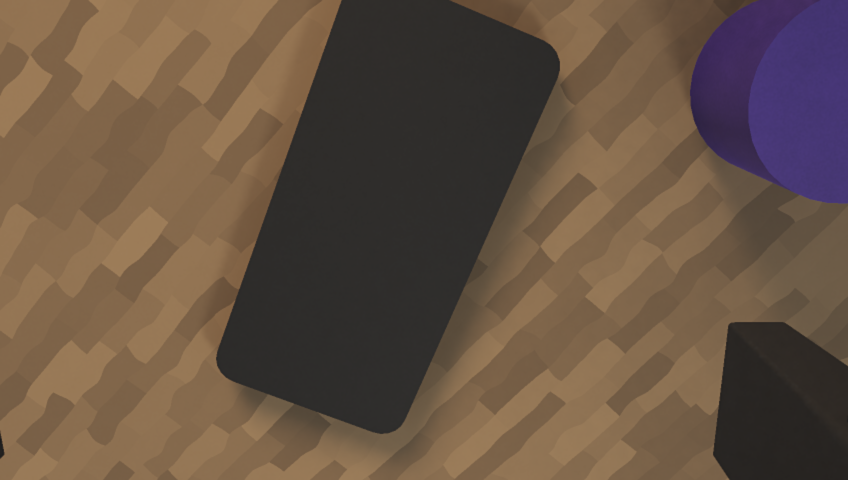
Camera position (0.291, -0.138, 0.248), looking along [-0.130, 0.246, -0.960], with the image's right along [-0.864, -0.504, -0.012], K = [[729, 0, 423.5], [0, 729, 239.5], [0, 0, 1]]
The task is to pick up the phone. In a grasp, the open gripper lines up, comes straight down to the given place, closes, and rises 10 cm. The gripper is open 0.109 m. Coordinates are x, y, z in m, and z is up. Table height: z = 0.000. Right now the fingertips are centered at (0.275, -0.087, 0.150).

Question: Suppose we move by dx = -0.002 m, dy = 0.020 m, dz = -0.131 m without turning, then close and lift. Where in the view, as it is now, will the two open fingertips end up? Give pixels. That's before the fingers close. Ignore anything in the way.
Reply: (206, 252) and (536, 251)

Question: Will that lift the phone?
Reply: No.

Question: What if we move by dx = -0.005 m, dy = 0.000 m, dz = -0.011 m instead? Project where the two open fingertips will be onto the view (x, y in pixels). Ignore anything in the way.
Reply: (61, 374) and (721, 374)

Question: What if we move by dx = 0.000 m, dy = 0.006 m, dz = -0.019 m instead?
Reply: (42, 367) and (657, 367)

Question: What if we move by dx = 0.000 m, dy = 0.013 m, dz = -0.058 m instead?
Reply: (118, 315) and (589, 315)

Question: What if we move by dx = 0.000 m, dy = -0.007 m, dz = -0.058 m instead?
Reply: (153, 243) and (641, 242)
